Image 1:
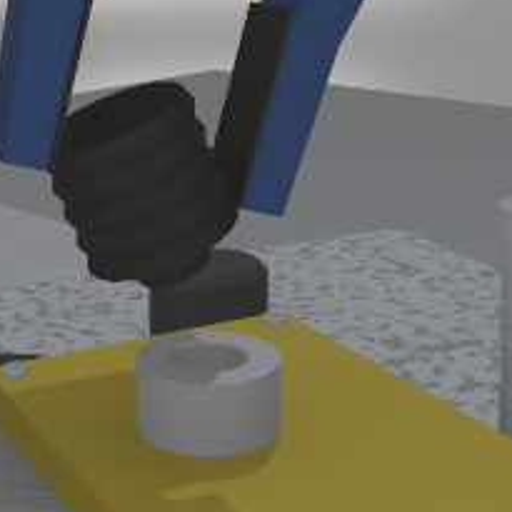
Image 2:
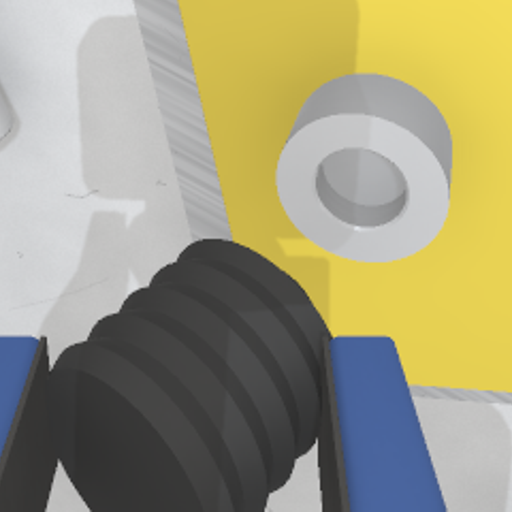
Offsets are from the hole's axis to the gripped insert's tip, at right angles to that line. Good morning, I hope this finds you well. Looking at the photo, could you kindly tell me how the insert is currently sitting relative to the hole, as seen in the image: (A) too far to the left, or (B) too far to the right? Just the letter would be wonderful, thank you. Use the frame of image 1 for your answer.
A
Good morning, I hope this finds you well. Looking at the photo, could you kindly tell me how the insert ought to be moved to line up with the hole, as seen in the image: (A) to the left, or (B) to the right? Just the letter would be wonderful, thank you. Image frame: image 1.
B
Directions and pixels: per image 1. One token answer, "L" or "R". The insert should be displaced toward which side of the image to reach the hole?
R
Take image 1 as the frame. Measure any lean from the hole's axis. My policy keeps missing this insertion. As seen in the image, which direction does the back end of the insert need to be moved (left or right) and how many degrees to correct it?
Right, 20 degrees
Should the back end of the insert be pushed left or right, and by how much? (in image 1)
Right, 20°
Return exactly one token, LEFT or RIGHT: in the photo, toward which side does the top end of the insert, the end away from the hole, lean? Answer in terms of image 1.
LEFT
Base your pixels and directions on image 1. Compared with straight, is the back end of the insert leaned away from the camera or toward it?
Toward the camera
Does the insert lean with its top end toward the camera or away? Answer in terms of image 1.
toward
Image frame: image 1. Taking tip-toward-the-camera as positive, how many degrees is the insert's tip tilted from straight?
-8 degrees
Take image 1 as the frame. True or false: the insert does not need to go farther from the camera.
False
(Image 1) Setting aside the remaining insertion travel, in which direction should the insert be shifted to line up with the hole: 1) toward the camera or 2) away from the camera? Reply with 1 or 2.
2
